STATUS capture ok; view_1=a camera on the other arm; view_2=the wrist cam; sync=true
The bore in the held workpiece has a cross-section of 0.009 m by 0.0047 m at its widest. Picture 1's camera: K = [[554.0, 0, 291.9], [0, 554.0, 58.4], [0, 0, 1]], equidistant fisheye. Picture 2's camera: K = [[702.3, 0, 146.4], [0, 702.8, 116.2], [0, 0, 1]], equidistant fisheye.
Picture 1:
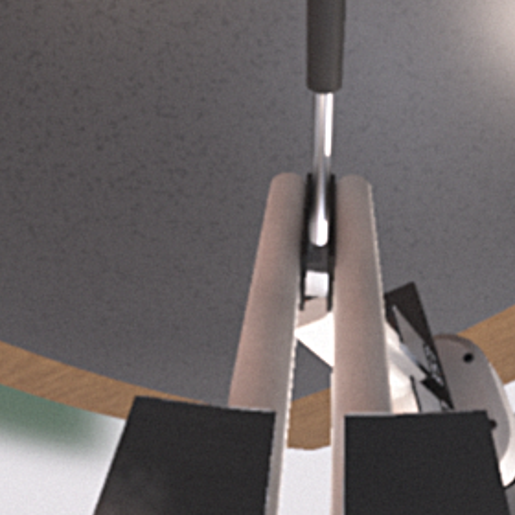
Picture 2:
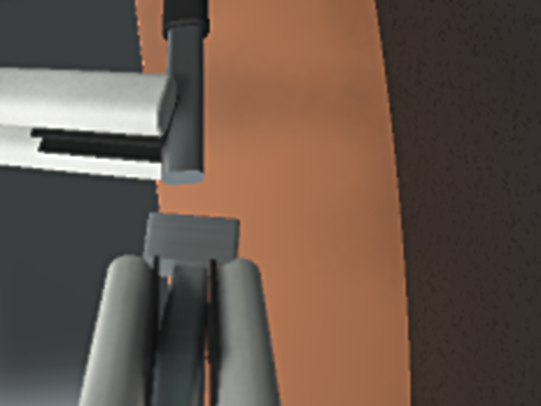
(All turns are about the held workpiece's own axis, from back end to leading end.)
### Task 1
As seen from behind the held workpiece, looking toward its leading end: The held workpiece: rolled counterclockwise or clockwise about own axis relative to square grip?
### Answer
counterclockwise
